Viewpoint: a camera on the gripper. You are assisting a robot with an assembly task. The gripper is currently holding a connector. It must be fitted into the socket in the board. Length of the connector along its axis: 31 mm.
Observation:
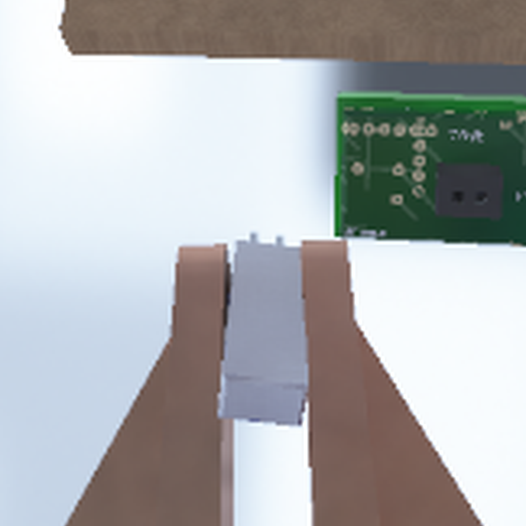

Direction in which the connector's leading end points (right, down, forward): [0.02, -0.32, 0.95]
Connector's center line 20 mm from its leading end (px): [264, 330]
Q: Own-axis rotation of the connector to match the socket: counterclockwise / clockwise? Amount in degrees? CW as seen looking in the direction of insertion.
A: Can't tell exactly from this view: probably between 5 degrees clockwise and 23 degrees counterclockwise. I'd look again from closer, or from another side.
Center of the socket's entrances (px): [469, 197]
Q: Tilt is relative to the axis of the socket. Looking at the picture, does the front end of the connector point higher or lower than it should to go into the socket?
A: higher
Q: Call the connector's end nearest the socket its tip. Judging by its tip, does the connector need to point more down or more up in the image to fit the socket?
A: down
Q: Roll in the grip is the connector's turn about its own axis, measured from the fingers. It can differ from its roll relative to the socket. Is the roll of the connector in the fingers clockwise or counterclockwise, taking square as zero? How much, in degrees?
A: Hard to tell from this view: probably between 27 degrees clockwise and 1 degree counterclockwise. A closer look or another angle would help.
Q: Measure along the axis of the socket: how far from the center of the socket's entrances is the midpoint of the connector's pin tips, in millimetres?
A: Hard to tell from nearly end-on: roughly 14 to 27 mm. A look from the side would settle it.
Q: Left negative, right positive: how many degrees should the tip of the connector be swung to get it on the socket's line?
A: 8°
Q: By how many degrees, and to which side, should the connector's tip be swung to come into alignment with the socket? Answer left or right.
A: 8 degrees, right
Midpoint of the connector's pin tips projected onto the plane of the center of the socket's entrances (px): [293, 182]
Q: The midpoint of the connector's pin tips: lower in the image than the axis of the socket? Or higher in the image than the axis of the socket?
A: Higher
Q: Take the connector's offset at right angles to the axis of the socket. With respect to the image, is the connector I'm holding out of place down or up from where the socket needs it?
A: up
